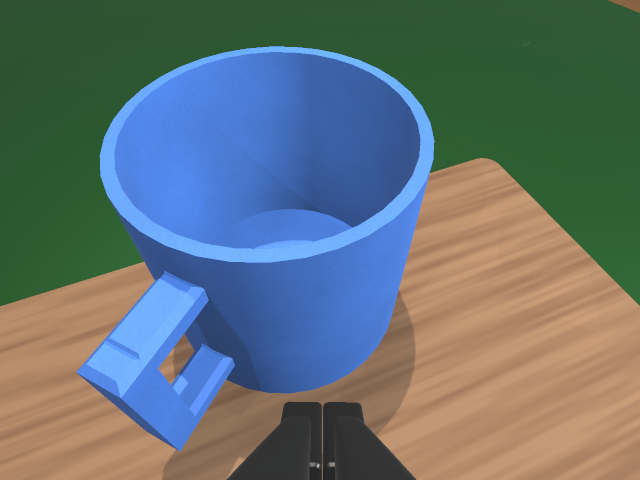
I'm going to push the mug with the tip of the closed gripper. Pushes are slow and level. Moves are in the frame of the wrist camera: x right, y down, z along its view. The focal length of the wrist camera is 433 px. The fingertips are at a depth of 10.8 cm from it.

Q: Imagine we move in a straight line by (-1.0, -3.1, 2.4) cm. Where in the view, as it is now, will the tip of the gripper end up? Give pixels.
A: (289, 297)

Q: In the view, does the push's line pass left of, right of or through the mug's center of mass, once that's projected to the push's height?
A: Through it

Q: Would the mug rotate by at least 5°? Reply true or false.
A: false
